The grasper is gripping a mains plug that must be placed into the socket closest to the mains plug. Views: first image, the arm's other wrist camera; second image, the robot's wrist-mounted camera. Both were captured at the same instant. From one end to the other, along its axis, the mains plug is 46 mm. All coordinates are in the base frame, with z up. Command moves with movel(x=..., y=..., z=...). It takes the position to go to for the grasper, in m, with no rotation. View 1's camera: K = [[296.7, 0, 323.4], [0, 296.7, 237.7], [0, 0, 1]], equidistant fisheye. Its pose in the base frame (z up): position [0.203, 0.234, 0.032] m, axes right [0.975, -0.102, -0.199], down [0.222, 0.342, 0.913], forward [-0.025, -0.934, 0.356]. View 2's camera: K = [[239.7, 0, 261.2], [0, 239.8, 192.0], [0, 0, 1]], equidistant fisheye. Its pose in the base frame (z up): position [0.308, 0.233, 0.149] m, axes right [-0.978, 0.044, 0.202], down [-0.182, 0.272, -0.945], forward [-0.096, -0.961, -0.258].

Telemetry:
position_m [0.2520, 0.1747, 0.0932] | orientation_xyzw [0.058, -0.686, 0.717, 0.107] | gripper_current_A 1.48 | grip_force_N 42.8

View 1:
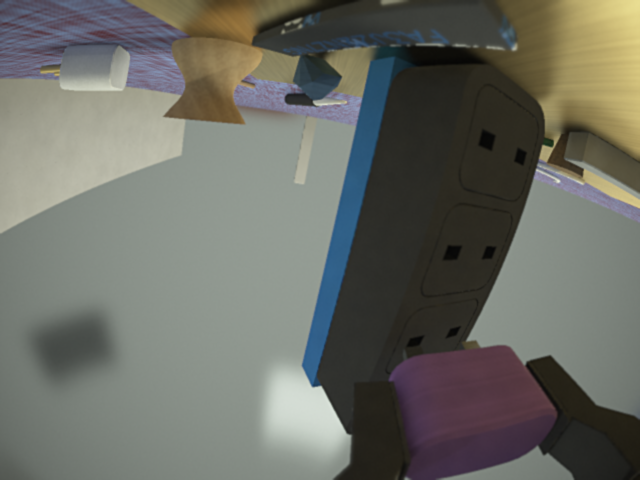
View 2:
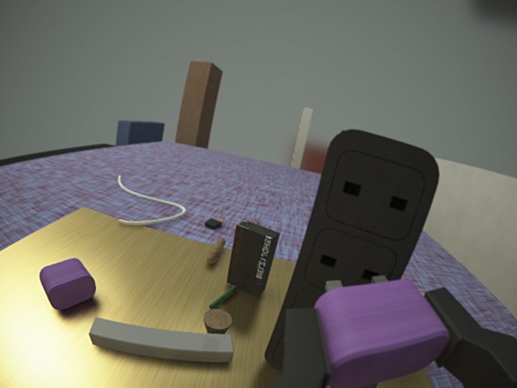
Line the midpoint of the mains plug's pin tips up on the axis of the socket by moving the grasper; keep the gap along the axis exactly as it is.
movel(x=0.2560, y=0.1725, z=0.0947)
